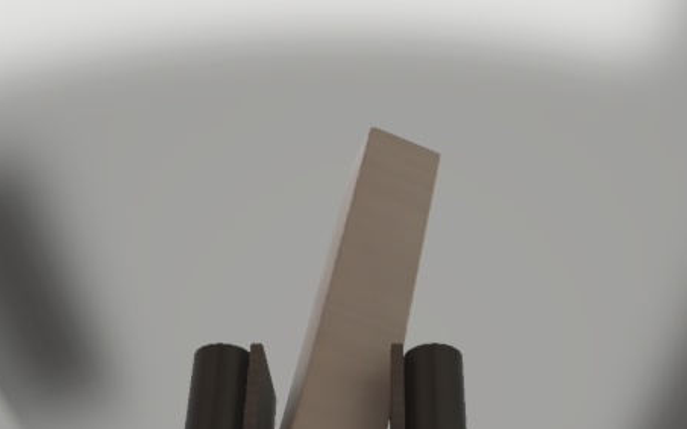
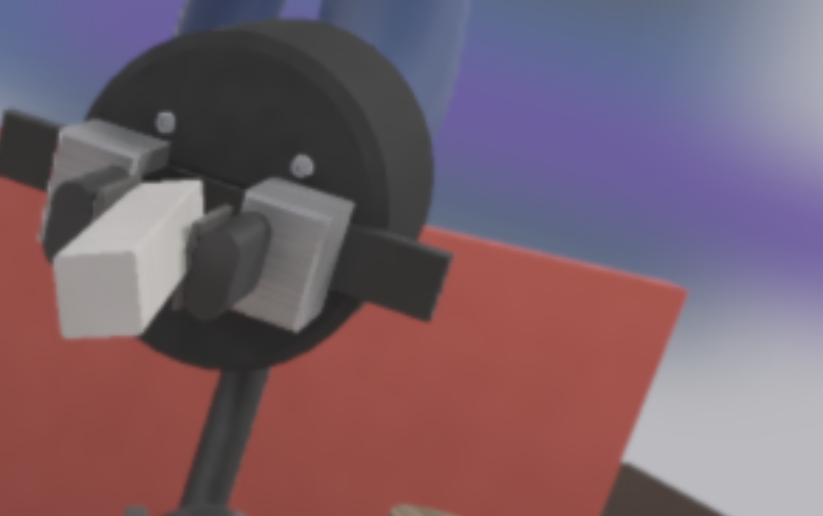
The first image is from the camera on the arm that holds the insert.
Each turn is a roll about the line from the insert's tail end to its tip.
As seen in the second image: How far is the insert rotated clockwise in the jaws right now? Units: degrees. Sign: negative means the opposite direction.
-20

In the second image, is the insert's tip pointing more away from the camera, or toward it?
Toward

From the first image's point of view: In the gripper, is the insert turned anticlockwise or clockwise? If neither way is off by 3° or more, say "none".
Clockwise

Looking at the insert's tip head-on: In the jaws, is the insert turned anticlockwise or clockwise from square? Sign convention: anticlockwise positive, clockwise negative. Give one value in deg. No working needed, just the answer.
20

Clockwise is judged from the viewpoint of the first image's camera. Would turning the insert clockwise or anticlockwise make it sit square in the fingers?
Anticlockwise
